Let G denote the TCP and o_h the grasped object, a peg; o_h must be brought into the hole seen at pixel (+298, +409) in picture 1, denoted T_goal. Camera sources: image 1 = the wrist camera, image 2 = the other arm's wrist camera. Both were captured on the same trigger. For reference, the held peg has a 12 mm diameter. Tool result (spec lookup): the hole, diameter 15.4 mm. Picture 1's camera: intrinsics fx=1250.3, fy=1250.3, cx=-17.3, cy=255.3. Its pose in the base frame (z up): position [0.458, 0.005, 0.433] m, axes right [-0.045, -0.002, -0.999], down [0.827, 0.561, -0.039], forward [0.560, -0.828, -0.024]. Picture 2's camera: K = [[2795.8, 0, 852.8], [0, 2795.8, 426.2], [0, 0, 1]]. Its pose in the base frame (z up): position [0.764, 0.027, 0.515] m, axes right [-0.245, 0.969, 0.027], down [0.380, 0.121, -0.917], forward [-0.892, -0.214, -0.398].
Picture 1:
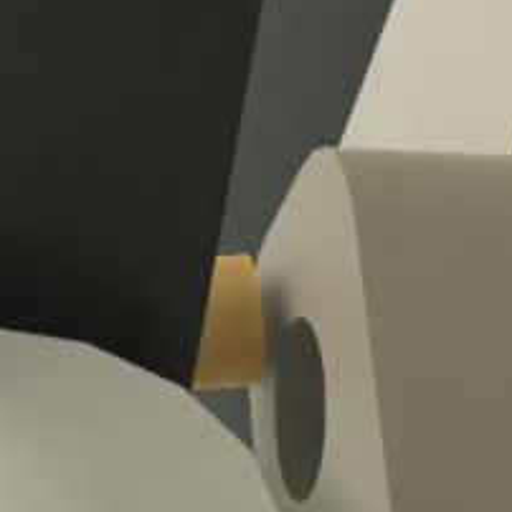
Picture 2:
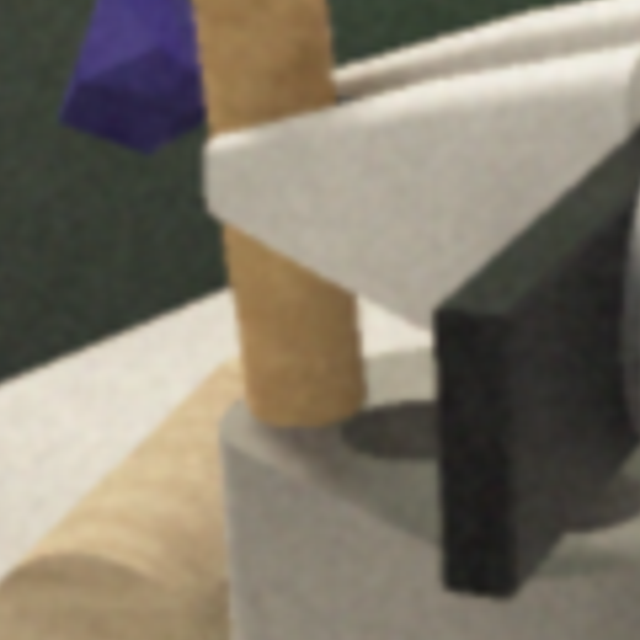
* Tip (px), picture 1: (251, 319)
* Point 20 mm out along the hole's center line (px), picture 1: (60, 400)
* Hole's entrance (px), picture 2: (418, 429)
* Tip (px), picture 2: (307, 397)
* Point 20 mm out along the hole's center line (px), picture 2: (411, 240)
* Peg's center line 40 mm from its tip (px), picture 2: (262, 25)
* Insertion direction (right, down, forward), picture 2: [-0.03, 0.92, 0.40]
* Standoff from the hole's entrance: 1.9 mm
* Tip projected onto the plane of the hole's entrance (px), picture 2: (308, 414)
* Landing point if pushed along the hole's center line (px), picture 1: (272, 320)
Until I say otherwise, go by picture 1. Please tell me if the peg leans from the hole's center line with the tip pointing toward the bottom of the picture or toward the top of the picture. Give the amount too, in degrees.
Up, 6°
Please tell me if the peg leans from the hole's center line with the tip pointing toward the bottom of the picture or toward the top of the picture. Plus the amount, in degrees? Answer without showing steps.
Up, 6°
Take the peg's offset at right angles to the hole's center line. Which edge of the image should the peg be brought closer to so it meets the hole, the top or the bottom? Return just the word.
bottom
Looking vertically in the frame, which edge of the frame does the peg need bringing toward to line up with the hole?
The bottom edge
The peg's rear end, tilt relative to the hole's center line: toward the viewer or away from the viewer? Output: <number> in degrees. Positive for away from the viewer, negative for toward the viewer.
5
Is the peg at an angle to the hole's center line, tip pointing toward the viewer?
Yes
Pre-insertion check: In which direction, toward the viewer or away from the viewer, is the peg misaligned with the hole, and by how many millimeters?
Away from the viewer, 9.2 mm
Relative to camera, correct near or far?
Near
